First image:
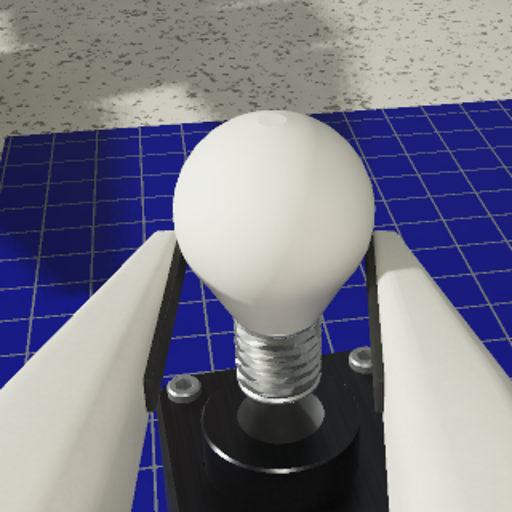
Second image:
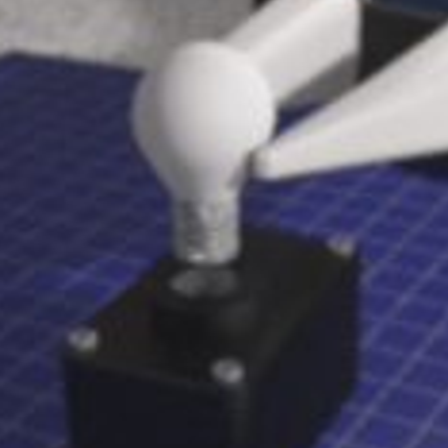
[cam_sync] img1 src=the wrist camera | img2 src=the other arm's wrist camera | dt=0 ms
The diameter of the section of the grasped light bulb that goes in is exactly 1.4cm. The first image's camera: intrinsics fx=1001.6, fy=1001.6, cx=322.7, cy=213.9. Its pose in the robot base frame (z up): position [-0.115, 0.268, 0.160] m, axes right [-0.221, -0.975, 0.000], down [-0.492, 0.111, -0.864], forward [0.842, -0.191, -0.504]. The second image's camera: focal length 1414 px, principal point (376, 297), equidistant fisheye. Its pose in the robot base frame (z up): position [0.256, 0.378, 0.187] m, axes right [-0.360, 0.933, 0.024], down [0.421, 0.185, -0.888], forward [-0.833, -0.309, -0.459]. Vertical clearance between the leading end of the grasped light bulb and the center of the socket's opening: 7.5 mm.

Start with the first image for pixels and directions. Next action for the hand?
It's lined up and straight, so guide it straight in.
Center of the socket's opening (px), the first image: (280, 413)
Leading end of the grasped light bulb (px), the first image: (279, 378)
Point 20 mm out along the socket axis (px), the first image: (278, 315)
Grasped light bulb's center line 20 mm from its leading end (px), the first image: (276, 275)
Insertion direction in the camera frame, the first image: [0.00, 0.86, 0.50]
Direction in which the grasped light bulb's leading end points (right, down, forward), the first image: [0.00, 0.86, 0.50]
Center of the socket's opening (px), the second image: (207, 282)
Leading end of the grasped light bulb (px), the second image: (206, 251)
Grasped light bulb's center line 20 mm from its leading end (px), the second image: (204, 165)
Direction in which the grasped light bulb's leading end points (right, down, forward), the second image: [-0.02, 0.89, 0.46]
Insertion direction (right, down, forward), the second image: [-0.02, 0.89, 0.46]
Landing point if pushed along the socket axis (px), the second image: (207, 282)
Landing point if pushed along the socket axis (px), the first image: (280, 413)
